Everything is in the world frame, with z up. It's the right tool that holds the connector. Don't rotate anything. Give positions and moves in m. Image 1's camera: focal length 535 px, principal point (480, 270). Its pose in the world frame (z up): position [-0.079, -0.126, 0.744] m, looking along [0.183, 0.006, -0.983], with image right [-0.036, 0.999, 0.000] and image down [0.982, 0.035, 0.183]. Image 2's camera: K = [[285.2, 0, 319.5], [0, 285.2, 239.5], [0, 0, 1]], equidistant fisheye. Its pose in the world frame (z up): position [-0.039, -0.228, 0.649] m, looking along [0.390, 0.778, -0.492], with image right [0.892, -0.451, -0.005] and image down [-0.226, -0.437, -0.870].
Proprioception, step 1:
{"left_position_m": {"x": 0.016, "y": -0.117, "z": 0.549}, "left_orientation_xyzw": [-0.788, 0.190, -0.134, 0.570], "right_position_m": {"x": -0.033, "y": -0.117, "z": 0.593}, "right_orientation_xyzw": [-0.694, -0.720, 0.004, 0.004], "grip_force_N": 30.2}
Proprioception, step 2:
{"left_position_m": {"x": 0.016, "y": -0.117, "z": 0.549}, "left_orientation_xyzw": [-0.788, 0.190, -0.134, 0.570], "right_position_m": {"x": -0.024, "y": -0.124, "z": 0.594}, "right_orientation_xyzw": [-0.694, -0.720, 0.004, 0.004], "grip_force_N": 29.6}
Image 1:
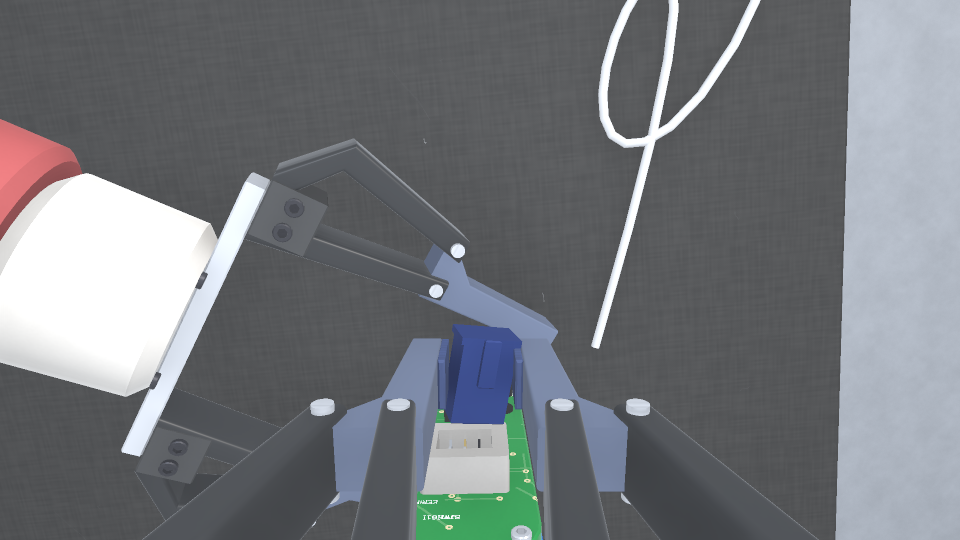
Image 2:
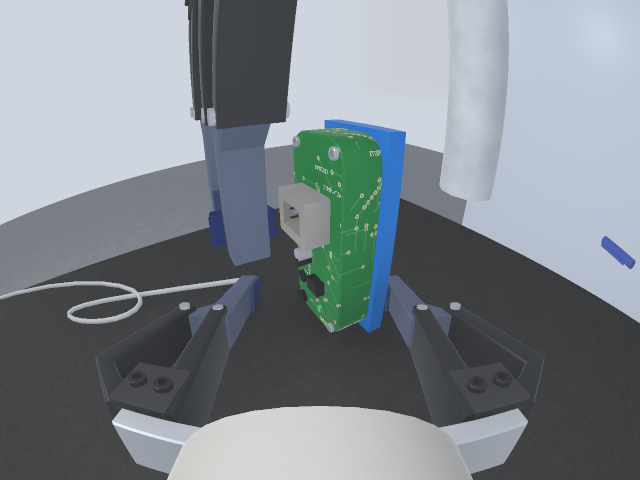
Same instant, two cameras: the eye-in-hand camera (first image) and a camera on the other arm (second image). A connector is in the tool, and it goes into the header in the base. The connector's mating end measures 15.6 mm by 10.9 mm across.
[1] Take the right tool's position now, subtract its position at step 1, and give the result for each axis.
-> {"x": 0.009, "y": -0.007, "z": 0.001}
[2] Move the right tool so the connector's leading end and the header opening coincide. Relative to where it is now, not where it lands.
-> {"x": 0.007, "y": -0.002, "z": 0.000}
